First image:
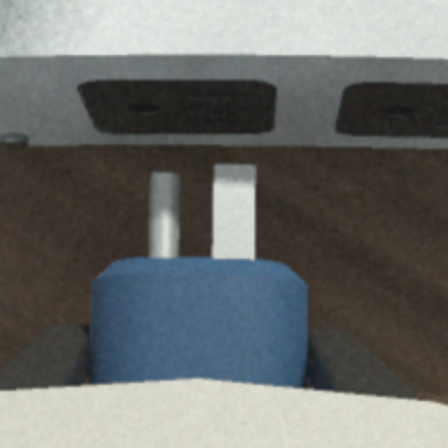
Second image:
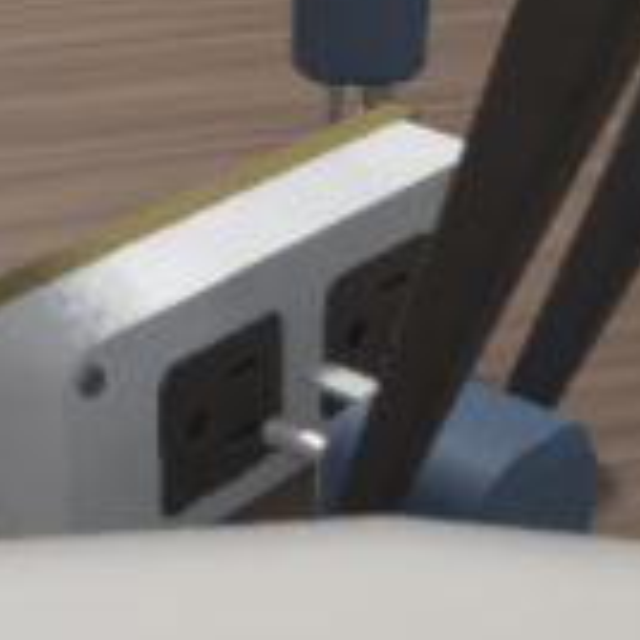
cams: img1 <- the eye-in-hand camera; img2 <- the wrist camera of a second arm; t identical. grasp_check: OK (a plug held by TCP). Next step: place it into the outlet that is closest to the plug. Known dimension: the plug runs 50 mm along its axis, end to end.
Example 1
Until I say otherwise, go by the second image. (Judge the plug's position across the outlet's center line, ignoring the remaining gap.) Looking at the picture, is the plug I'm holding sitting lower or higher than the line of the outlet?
higher
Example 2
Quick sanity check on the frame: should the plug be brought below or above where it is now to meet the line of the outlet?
Below
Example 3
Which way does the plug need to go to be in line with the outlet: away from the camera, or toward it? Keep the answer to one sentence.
It needs to go toward the camera.
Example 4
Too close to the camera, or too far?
Too far.
